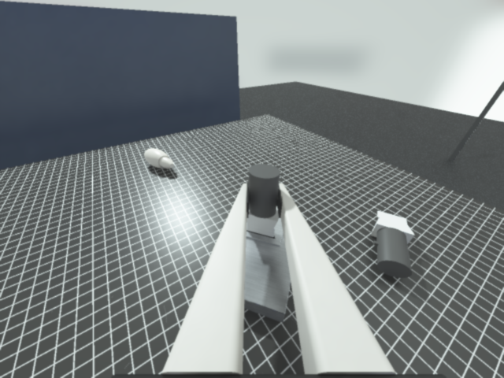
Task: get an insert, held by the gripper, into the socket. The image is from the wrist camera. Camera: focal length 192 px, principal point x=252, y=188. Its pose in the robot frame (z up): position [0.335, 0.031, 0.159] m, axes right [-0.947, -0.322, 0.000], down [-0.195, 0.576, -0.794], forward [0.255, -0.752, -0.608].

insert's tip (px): x=261, y=230
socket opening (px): x=261, y=230
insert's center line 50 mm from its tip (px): x=263, y=188
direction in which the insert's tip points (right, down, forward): [0.00, 0.79, 0.61]
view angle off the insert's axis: 40 degrees
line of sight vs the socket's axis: 40 degrees
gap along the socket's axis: 0.2 mm
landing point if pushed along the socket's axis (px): x=261, y=230
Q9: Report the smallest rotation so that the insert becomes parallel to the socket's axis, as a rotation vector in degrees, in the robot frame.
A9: [0, 0, 0]
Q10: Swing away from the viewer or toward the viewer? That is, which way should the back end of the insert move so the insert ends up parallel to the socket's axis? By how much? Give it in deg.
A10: 0 degrees
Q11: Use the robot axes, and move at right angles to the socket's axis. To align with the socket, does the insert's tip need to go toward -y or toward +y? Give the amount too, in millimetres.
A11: +y, 0.1 mm
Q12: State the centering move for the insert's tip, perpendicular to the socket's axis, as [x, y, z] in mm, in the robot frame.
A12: [-0.3, 0.1, 0.0]
